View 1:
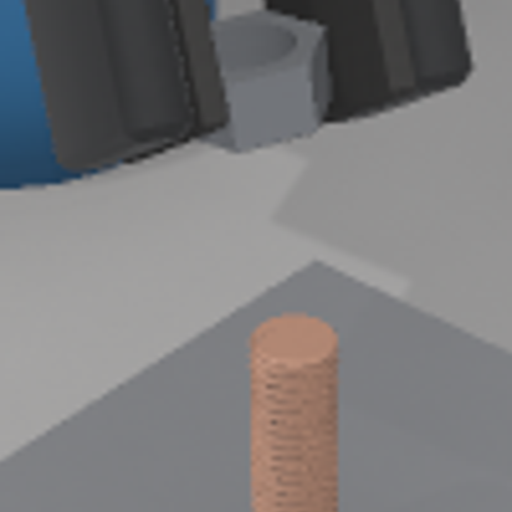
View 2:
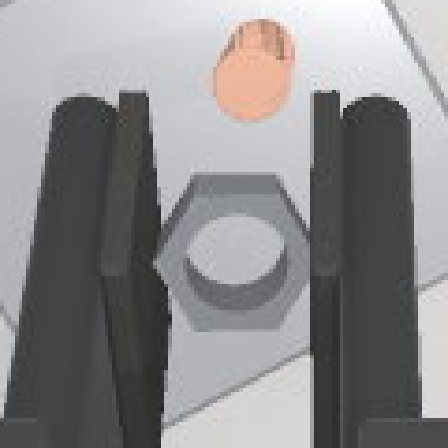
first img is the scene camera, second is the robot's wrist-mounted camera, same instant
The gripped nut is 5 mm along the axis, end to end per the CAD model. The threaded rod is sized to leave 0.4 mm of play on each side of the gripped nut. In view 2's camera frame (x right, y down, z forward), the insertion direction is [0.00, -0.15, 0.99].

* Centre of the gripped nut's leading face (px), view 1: (254, 116)
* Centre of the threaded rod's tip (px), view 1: (294, 338)
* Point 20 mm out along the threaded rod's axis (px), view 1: (293, 74)
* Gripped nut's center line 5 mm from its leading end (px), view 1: (244, 48)
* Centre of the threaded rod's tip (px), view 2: (250, 84)
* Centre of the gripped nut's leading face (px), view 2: (234, 238)
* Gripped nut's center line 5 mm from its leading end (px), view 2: (237, 263)
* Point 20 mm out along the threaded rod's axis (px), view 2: (235, 128)
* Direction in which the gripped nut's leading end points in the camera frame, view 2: [-0.09, -0.26, 0.96]
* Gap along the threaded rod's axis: 1.2 cm
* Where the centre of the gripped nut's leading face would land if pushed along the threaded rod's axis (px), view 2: (243, 203)
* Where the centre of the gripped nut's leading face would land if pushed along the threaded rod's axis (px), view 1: (256, 264)

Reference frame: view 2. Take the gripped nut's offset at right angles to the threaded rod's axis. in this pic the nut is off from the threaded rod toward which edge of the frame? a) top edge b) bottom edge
b

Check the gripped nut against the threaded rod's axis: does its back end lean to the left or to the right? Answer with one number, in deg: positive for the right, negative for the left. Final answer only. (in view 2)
+5

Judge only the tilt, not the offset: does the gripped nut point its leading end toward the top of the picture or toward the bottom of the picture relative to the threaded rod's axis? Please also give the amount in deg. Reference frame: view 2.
Up, 6°

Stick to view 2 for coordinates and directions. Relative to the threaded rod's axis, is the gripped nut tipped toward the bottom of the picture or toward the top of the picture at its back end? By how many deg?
Down, 6°

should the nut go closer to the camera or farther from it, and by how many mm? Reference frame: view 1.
closer to the camera, 9 mm

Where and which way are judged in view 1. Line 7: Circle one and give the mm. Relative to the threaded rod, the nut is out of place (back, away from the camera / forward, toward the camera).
Back, away from the camera, 9 mm
